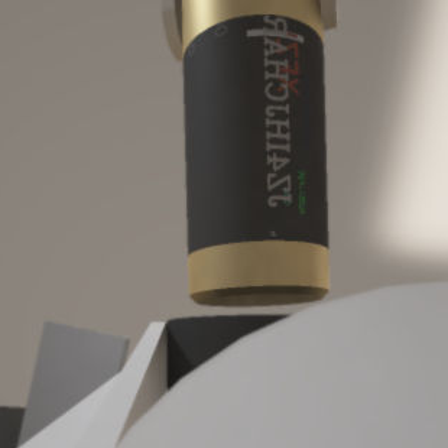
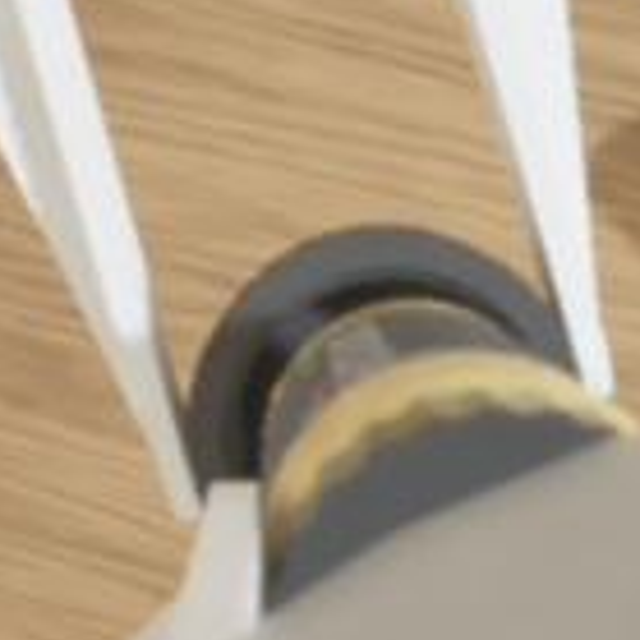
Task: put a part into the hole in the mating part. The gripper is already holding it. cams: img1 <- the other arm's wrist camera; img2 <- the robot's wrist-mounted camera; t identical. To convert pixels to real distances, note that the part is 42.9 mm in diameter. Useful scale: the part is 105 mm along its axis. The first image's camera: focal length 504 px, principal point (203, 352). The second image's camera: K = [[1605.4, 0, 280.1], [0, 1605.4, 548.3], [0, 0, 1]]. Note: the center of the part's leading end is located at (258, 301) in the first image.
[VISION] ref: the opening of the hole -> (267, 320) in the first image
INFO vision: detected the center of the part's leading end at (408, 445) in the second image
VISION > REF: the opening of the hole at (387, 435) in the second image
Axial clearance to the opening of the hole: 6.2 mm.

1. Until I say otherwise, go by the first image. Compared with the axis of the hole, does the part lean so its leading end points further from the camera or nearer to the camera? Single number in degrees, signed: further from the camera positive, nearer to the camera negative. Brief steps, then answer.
Leading end at (258, 301)
50 mm back along its center line: (254, 139)
If it were straight, that would be at (258, 138)
The difference has a component of 0.2 px further from the camera
At about 1.34 px/mm, that's 0.2 / 1.34 = 0.1 mm
Its rear end leans asin(0.1 / 50) = 0° that way
=> 0

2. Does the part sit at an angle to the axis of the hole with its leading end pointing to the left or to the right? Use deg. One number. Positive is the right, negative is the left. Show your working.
Leading end at (258, 301)
50 mm back along its center line: (254, 139)
If it were straight, that would be at (258, 138)
The difference has a component of 4.2 px to the left
At about 3.26 px/mm, that's 4.2 / 3.26 = 1.3 mm
Its rear end leans asin(1.3 / 50) = 1° that way, so its leading end points to the right
=> 1
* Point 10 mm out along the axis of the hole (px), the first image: (267, 288)
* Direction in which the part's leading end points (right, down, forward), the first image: [0.03, 1.00, 0.00]
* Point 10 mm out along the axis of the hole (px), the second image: (389, 445)
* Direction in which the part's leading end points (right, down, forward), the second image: [0.00, -0.22, 0.98]
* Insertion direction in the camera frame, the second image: [0.03, -0.22, 0.97]
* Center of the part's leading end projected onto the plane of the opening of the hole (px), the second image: (406, 439)
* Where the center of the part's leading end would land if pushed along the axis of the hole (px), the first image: (258, 321)

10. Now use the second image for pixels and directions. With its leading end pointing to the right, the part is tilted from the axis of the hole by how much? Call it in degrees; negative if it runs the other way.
-1

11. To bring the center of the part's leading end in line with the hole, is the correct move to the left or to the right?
Left
